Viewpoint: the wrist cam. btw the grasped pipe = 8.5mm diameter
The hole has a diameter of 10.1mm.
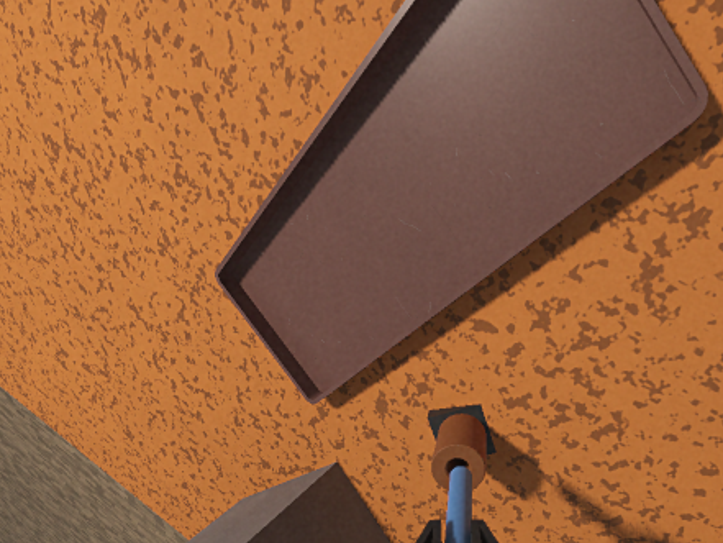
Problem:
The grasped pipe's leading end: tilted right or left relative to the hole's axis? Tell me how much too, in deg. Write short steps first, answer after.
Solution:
Leading end at (461, 476)
30 mm back along its center line: (458, 525)
If it were straight, that would be at (456, 524)
The difference has a component of 3.0 px right
At about 3.09 px/mm, that's 3.0 / 3.09 = 1.0 mm
Its back end leans asin(1.0 / 30) = 2° that way, so its leading end points left
So: 2° left
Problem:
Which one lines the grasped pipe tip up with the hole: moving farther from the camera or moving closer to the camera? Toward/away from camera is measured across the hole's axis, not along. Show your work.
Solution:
Leading end at (461, 476), hole at (458, 469)
Gap along the axis ≈ 19.5 mm
Pushed straight in, it lands at (463, 452)
Its miss has a component of 17.9 px closer to the camera
Scale that way ≈ 2.05 px/mm
Offset = 17.9 / 2.05 = 8.7 mm
So: farther
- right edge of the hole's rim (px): (469, 470)
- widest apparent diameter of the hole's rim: 23 px
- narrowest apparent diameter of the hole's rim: 20 px
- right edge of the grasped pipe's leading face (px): (471, 477)
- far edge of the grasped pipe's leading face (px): (460, 485)
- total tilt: 2°
